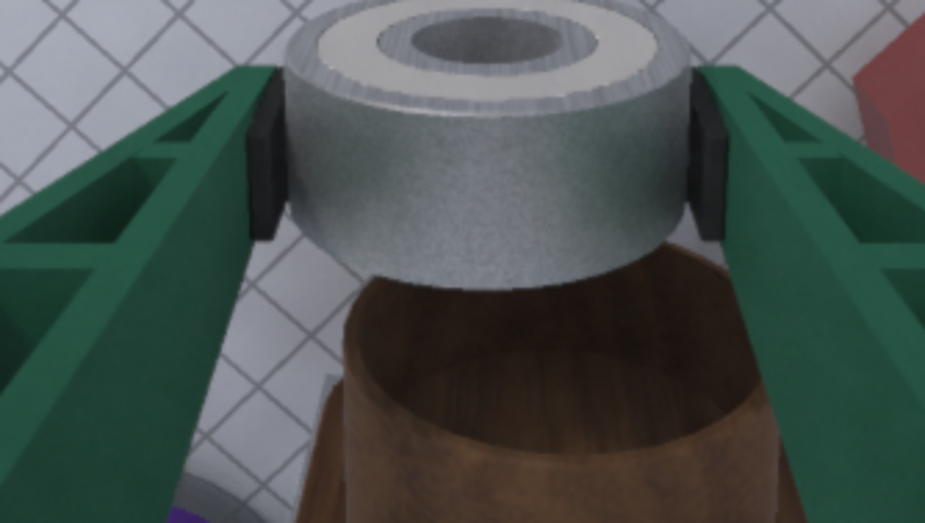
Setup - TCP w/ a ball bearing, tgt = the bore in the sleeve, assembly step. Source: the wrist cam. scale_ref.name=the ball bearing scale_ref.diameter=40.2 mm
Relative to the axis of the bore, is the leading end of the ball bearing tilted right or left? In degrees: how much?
0 degrees
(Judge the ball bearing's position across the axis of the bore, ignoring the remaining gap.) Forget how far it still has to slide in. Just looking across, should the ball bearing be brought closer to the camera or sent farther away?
closer
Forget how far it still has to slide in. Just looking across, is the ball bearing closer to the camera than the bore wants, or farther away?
farther away
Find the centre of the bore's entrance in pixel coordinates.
[560, 321]
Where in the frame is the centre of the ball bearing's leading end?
[487, 187]
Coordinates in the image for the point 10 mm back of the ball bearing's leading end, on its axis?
[487, 95]
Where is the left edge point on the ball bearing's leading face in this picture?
[293, 184]
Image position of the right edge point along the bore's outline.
[765, 325]
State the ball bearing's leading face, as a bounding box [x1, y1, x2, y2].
[289, 115, 685, 288]
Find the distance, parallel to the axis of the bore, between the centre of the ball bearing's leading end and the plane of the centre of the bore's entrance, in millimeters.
12.1 mm
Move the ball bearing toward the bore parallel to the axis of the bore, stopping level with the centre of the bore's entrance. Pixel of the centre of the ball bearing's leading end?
[487, 296]
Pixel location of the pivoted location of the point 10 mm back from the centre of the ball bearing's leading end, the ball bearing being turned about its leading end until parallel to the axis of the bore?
[487, 95]
